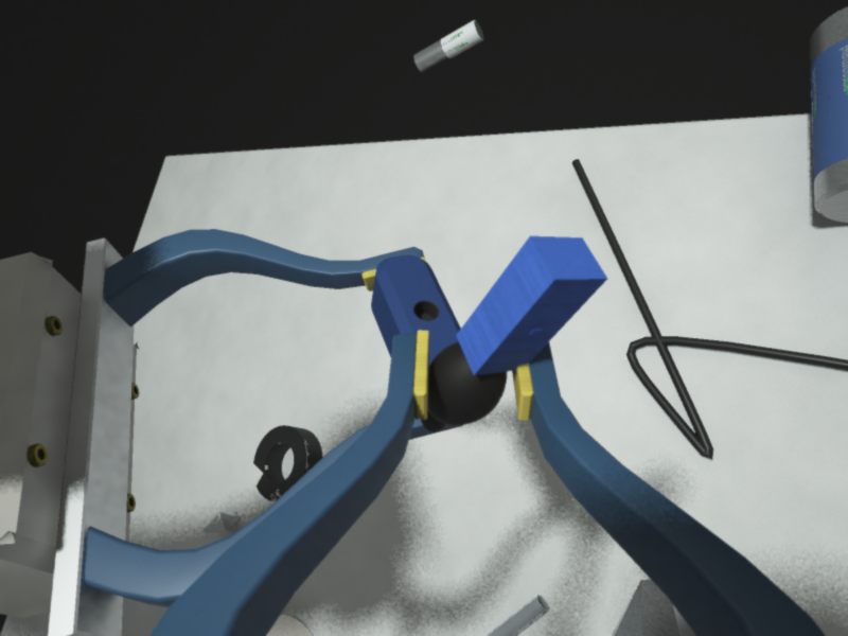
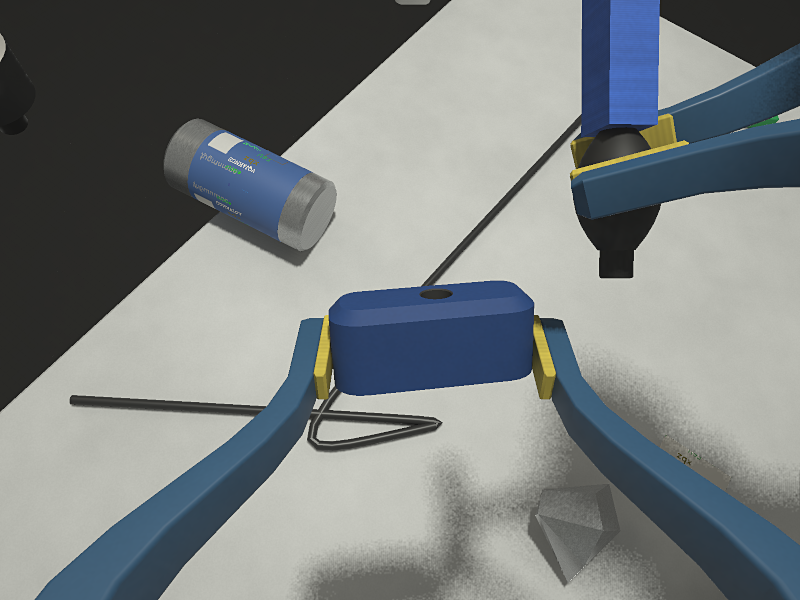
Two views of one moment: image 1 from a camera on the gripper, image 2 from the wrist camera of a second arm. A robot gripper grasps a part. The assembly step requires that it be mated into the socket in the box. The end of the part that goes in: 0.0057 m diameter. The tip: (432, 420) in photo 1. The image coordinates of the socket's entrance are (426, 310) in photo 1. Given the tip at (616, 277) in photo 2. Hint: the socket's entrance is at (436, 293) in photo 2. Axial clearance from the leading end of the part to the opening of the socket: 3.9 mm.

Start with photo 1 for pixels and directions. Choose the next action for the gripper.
Tilt the part's tail end 13° to the left and 5° nearer to the camera, pivoting on its tip. Shift the part 8.3 mm to the left and 31.2 mm further from the camera. Then slide it straight in.
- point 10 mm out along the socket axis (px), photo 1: (433, 283)
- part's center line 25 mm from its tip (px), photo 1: (488, 353)
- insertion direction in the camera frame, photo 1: [-0.17, 0.61, 0.78]
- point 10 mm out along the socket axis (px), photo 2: (434, 242)
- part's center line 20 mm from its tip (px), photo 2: (617, 162)
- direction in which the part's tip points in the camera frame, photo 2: [0.02, 1.00, 0.09]
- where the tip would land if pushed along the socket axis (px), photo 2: (614, 298)
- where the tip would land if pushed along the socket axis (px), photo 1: (429, 429)
